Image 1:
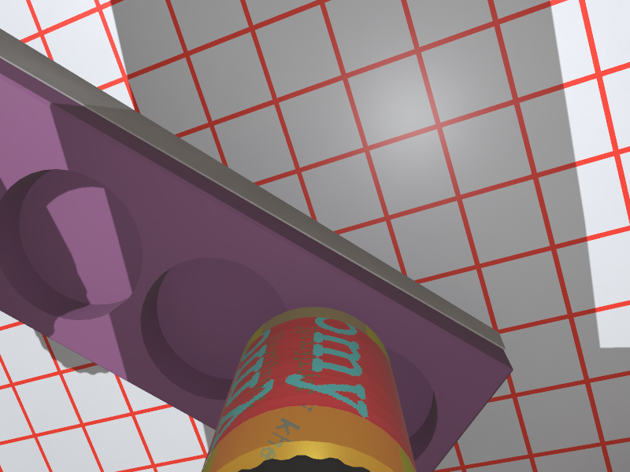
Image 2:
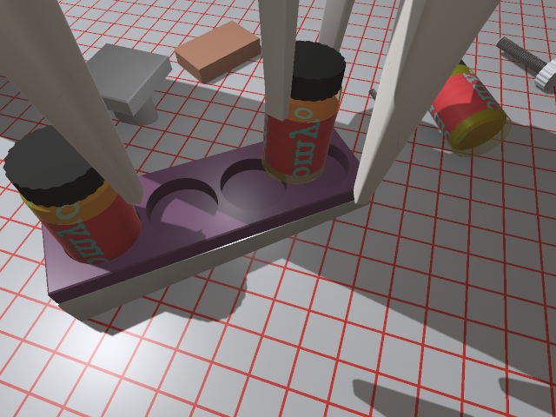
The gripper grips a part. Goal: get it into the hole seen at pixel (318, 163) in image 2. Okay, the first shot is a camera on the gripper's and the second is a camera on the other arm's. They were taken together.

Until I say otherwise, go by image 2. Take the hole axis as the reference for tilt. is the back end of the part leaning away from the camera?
yes
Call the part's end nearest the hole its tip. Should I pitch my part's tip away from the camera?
Yes.
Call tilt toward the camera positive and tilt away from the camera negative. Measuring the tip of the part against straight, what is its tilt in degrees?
+5°
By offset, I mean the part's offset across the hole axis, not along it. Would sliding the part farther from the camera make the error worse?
No
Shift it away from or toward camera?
Away
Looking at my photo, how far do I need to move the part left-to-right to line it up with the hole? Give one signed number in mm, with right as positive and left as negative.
+16 mm
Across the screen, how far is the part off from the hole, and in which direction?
16 mm to the left
